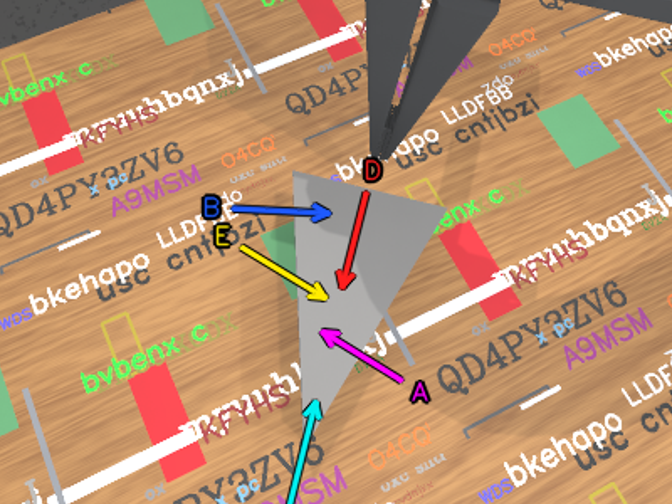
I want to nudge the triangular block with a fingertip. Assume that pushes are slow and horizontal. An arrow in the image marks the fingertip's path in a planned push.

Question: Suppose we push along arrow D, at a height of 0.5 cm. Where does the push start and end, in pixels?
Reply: From (366, 193) to (342, 286)

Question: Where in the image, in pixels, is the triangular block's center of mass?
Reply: (344, 282)

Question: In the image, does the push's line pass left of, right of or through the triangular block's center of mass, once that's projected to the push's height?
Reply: Through it

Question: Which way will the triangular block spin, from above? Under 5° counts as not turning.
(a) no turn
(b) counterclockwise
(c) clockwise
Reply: a
